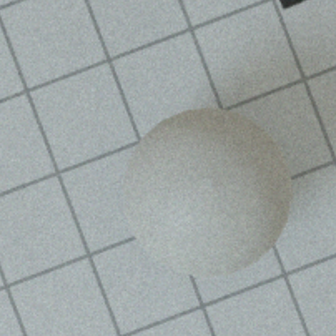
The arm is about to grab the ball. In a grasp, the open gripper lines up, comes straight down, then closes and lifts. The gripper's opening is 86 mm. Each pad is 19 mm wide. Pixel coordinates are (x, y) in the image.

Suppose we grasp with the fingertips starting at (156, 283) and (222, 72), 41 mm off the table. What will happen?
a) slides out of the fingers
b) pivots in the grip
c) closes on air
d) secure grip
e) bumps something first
d
